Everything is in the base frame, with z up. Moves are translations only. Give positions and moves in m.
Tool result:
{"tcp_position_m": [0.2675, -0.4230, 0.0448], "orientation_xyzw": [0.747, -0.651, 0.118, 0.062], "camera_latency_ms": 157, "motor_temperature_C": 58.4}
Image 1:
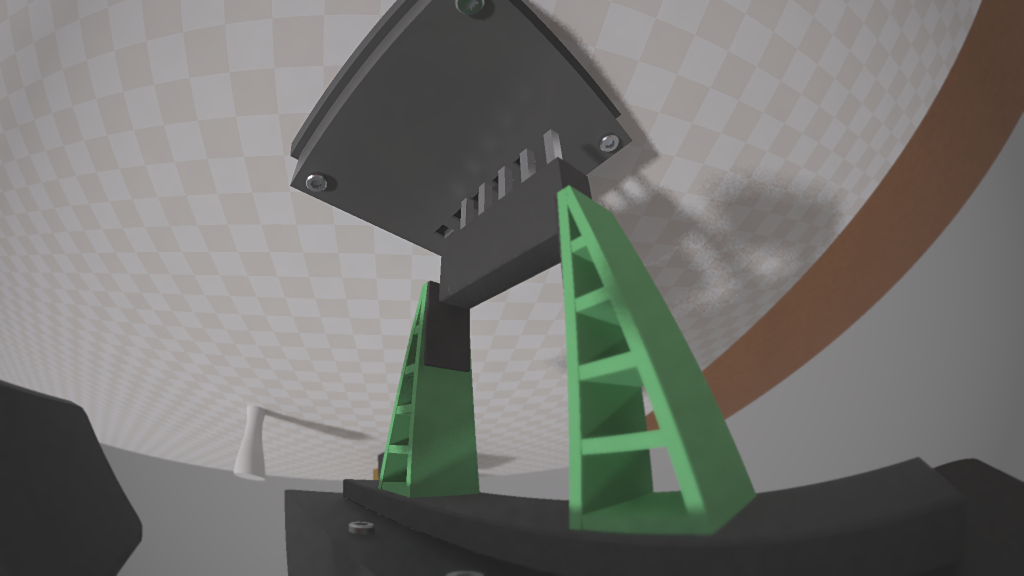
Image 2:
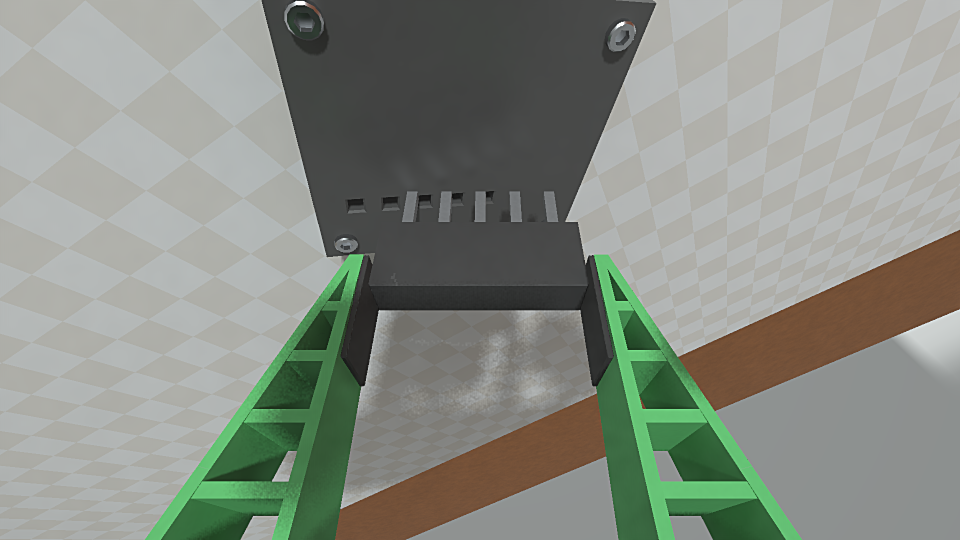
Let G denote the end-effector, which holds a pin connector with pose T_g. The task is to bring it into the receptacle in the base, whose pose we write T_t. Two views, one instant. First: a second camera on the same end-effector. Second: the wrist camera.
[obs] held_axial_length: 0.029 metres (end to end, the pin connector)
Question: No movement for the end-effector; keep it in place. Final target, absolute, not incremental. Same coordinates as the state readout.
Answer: [0.2675, -0.4230, 0.0448]
